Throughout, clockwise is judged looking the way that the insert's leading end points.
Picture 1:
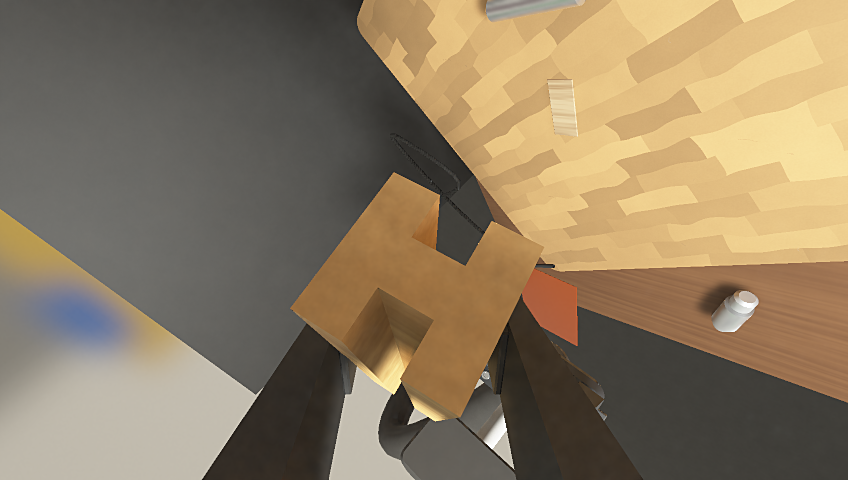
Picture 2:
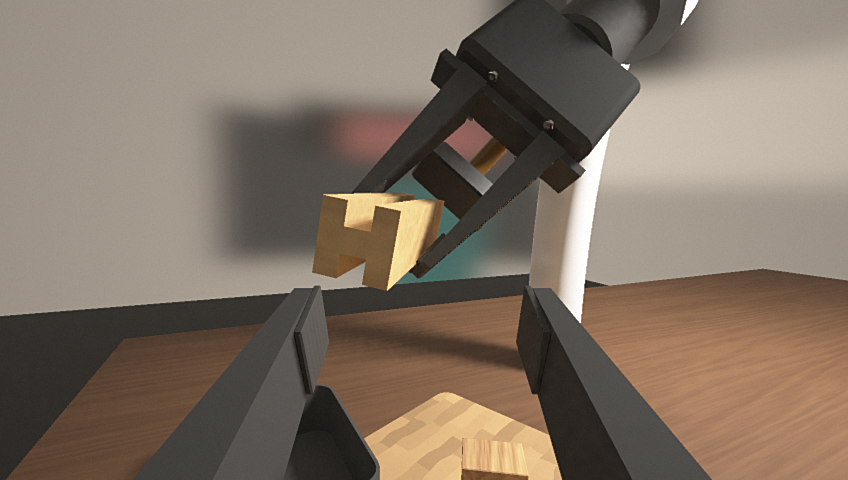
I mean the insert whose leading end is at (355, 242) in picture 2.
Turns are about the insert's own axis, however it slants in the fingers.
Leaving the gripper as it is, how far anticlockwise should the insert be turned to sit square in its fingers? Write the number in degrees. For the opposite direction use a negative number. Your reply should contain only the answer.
31
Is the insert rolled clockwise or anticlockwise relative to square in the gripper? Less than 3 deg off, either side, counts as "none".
clockwise
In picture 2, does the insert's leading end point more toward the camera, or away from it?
toward
